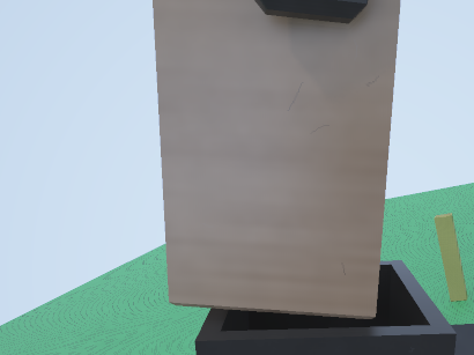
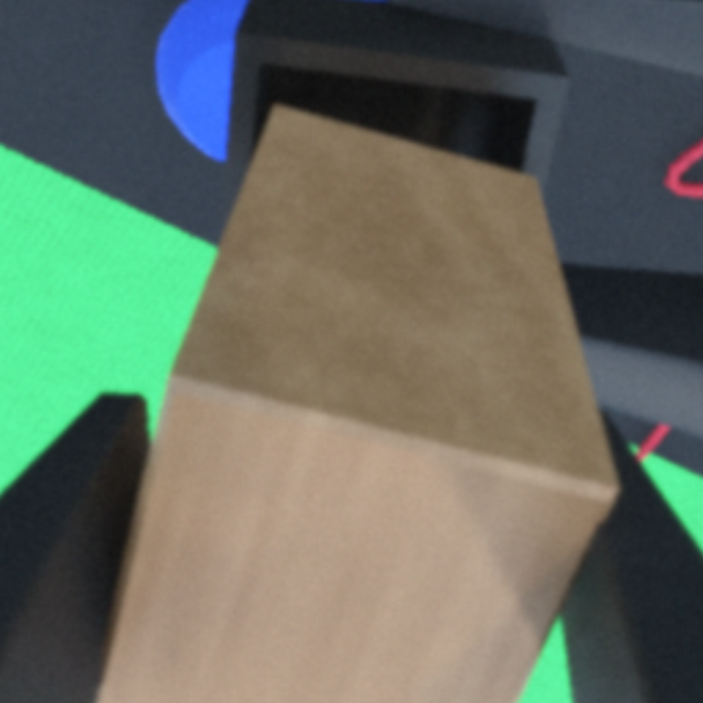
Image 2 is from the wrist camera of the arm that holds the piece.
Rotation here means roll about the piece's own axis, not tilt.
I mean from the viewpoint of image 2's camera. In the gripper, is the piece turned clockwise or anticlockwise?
Clockwise
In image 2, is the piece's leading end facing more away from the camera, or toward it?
Away
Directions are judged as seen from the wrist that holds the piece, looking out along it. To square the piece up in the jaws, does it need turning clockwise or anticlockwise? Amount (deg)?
Anticlockwise, 14°
